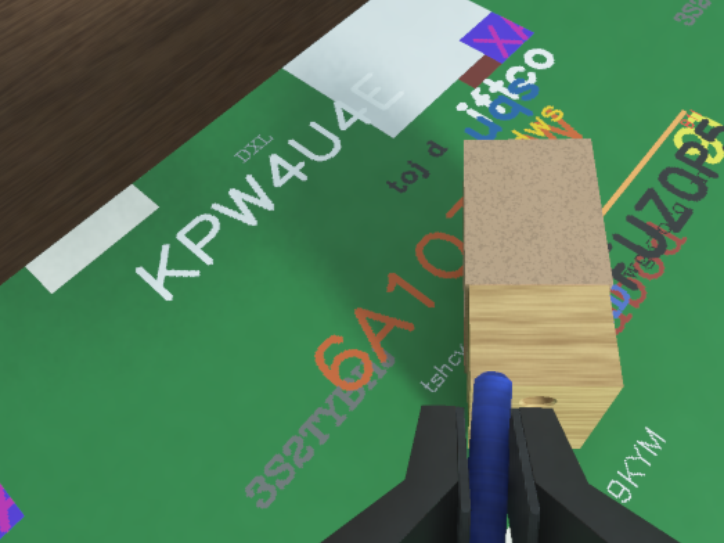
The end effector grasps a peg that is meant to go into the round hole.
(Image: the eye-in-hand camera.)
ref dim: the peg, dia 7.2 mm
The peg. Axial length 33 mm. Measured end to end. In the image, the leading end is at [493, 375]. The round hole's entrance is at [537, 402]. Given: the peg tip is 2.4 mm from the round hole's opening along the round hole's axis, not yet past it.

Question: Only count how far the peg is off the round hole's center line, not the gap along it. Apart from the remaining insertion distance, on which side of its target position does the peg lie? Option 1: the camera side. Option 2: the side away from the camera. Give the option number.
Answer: 1
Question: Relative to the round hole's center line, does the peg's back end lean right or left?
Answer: Left
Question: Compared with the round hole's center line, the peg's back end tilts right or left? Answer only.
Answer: Left
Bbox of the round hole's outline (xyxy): [521, 397, 554, 406]
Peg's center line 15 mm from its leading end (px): [488, 457]
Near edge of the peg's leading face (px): [492, 371]
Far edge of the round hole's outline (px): [537, 406]
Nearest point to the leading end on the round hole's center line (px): [538, 412]
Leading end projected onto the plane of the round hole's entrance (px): [493, 363]
